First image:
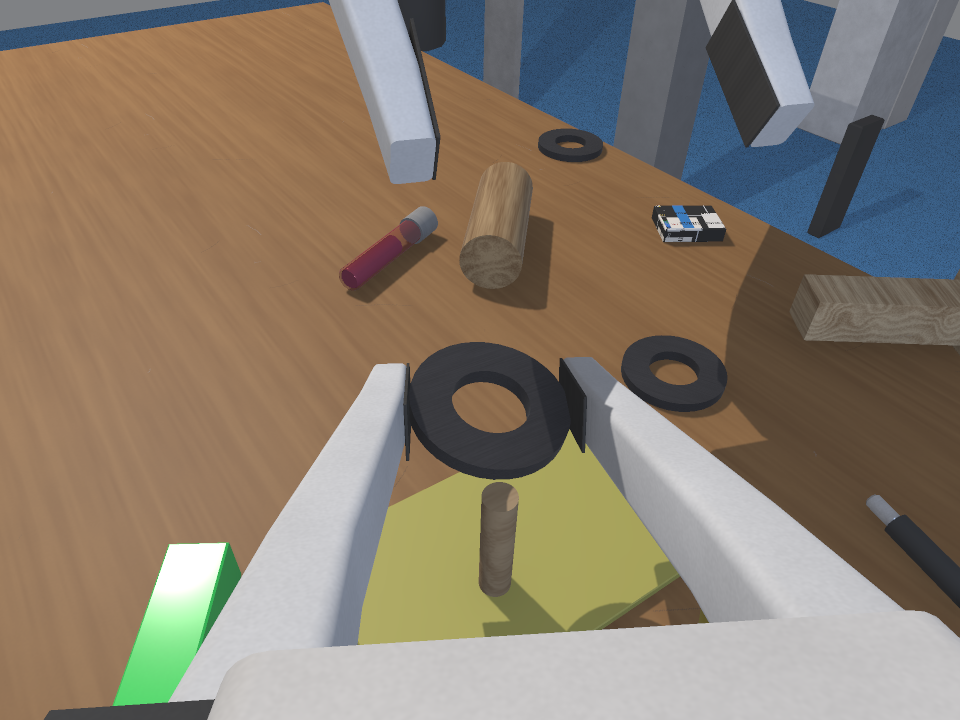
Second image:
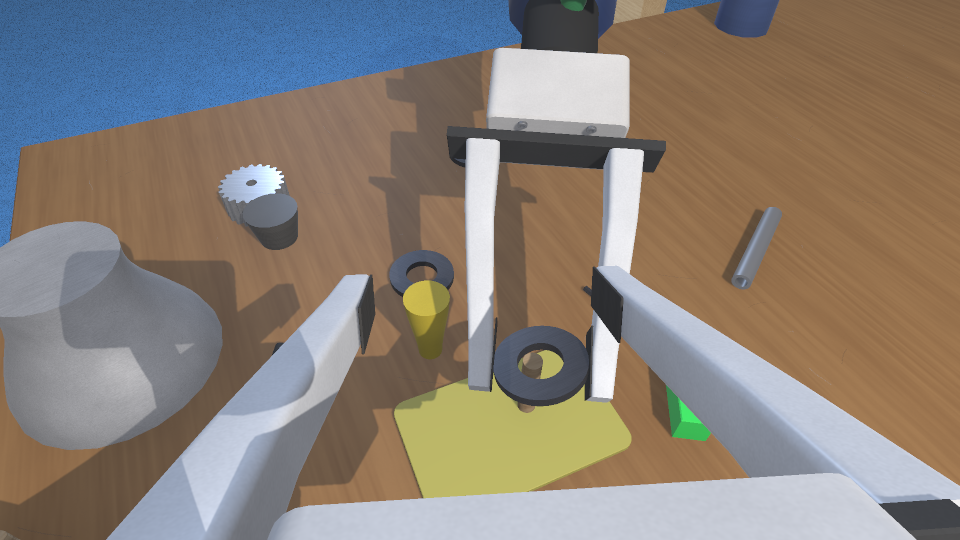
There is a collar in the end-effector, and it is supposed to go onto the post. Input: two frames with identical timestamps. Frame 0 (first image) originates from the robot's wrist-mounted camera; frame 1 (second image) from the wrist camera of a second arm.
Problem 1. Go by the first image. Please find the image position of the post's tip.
(500, 496)
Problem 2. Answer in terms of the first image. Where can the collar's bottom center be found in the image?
(487, 411)
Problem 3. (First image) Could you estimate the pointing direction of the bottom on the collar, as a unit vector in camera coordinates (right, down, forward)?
[-0.19, 0.68, 0.71]
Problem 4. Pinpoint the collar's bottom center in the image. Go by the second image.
(540, 367)
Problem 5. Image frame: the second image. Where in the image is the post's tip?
(533, 360)
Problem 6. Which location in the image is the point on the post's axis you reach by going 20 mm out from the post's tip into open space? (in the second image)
(536, 336)
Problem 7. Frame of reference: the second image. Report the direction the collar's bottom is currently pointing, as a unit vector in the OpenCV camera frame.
[0.13, 0.76, 0.64]
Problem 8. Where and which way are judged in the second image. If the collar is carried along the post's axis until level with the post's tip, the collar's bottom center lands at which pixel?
(537, 387)
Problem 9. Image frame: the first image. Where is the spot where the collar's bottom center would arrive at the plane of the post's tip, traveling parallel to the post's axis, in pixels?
(486, 454)
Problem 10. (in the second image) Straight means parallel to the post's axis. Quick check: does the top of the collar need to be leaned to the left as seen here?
No.
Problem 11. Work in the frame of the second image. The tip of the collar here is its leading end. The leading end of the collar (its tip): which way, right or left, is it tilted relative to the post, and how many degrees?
Right, 9.8°
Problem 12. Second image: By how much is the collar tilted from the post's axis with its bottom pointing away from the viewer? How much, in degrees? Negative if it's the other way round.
-4.6
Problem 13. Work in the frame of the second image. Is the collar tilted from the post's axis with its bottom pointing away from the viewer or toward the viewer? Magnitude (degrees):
toward, 4.6°
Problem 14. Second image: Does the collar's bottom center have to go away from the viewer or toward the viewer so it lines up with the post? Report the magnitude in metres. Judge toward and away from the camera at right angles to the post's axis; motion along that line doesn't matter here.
away, 0.0146 m
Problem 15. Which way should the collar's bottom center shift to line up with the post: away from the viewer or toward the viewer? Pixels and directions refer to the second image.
away
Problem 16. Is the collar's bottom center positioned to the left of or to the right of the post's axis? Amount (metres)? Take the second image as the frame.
right, 0.0041 m
